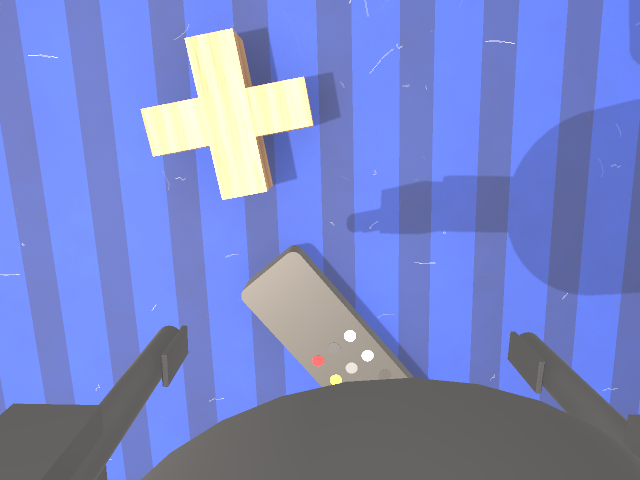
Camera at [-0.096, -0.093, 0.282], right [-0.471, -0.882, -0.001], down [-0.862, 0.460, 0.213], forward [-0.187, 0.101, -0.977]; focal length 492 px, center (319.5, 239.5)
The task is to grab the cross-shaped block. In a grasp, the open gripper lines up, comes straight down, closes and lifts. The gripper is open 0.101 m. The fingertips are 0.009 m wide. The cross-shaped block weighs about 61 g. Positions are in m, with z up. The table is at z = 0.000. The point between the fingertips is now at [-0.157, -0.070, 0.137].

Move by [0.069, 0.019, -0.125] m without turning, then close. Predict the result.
It's held firmly, and lifts cleanly.
